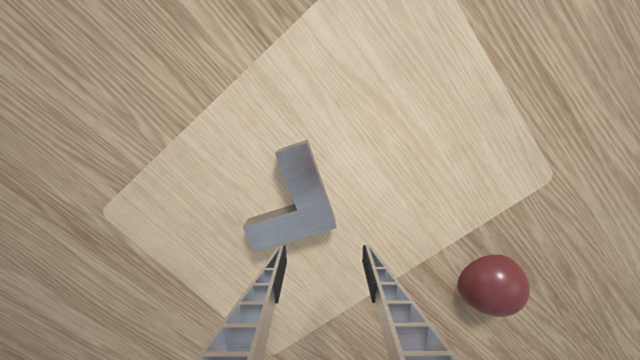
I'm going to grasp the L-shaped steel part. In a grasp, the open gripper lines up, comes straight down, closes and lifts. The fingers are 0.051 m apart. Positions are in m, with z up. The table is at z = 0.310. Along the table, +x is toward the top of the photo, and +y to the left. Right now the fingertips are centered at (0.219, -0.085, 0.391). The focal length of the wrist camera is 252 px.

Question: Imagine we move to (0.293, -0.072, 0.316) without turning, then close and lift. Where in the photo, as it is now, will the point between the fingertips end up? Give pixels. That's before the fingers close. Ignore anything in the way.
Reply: (309, 129)

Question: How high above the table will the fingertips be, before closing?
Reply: 0.006 m

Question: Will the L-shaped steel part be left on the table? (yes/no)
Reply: yes

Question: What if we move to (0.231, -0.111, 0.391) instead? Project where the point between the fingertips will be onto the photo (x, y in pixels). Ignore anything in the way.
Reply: (363, 238)

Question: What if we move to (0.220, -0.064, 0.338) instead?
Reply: (300, 216)

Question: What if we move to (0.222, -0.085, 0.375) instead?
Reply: (324, 237)

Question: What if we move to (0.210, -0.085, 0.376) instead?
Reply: (324, 252)

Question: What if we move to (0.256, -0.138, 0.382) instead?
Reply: (404, 198)

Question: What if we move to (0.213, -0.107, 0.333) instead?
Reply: (348, 222)

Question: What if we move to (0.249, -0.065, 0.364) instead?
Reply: (297, 197)

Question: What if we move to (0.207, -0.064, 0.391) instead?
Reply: (294, 268)
